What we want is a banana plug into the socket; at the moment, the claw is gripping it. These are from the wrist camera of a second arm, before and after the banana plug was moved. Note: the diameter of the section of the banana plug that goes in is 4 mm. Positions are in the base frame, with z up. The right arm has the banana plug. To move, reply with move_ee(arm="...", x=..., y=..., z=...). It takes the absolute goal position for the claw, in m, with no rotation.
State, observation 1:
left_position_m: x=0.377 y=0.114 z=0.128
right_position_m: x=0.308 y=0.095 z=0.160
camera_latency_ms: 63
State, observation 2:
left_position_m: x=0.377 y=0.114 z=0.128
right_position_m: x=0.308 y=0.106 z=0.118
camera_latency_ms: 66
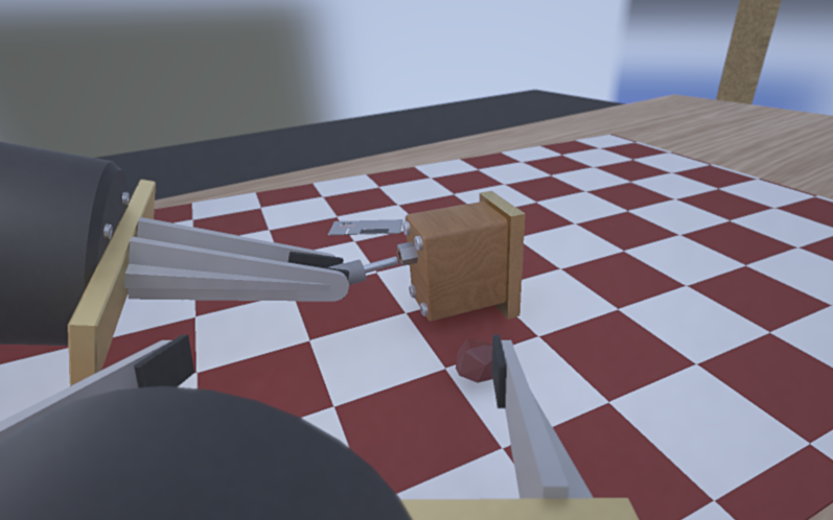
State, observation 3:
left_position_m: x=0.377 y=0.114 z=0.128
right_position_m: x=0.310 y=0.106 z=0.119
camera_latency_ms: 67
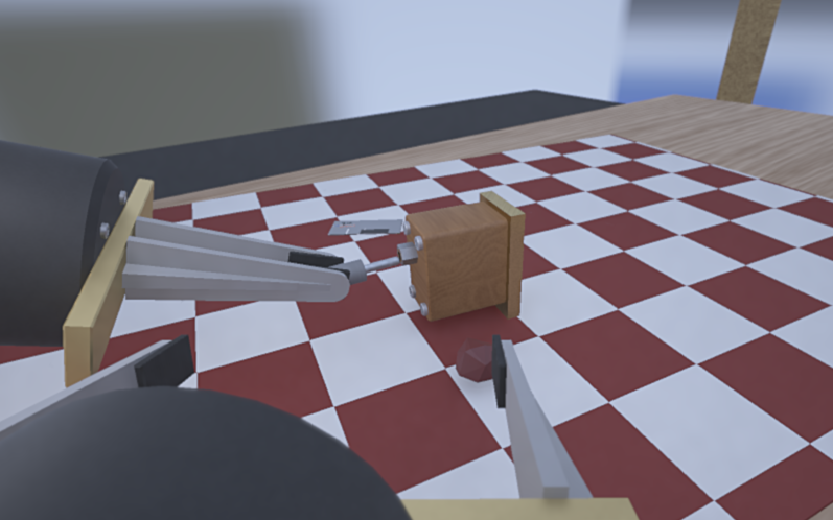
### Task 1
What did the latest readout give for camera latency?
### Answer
67 ms

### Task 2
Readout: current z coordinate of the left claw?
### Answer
0.128
